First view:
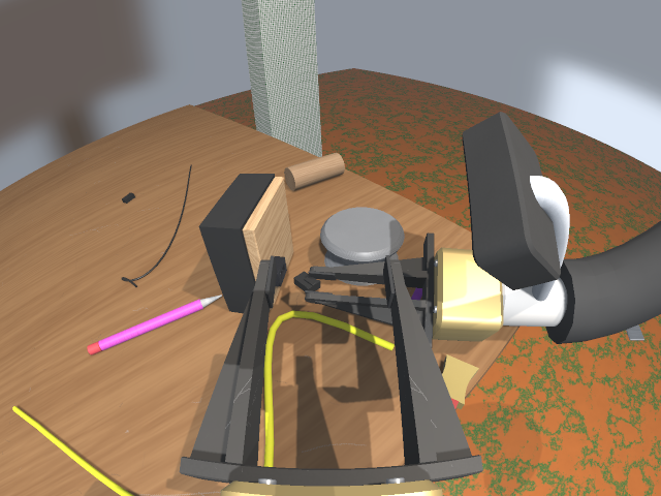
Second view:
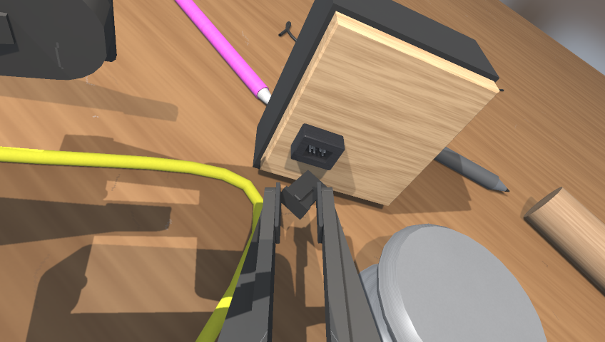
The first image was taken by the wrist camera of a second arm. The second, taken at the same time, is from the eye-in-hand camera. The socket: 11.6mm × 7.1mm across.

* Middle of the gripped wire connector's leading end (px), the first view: (298, 277)
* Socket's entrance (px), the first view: (282, 271)
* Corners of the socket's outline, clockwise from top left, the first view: (284, 263), (285, 270), (281, 280), (280, 273)
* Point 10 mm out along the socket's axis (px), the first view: (295, 273)
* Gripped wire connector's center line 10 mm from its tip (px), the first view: (307, 283)
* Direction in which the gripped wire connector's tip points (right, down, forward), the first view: [-0.72, -0.42, 0.55]
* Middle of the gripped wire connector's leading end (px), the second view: (314, 182)
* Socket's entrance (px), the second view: (317, 154)
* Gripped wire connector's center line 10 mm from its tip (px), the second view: (302, 194)
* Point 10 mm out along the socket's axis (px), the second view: (318, 171)
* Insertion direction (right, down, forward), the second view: [-0.01, -0.73, 0.68]
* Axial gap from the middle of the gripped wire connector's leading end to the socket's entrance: 12.3 mm
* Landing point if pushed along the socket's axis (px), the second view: (313, 161)
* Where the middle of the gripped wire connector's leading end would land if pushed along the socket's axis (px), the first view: (283, 275)
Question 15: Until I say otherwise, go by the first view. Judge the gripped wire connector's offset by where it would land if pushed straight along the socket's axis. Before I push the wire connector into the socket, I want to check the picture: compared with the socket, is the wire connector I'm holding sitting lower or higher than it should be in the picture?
lower
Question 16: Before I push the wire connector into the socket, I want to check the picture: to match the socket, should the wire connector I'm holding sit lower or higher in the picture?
higher
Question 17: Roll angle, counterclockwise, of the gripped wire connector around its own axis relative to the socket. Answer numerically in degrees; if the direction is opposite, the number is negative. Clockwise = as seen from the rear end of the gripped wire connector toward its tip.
-3
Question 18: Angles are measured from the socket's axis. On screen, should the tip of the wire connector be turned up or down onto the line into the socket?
down
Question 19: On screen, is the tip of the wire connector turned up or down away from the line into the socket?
up
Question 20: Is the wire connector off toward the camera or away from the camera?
away from the camera
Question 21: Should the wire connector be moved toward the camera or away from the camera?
toward the camera
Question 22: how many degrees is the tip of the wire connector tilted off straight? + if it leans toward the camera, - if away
-26°
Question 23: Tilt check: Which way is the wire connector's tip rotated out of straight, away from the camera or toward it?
The tip is rotated 26° away from the camera.
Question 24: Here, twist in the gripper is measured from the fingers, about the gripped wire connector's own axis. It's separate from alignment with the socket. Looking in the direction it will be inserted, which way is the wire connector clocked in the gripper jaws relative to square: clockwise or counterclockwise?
Clockwise
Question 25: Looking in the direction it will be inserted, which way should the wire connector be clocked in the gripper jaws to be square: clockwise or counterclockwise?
Counterclockwise
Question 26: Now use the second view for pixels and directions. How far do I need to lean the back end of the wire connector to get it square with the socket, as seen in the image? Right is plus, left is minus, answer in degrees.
30°
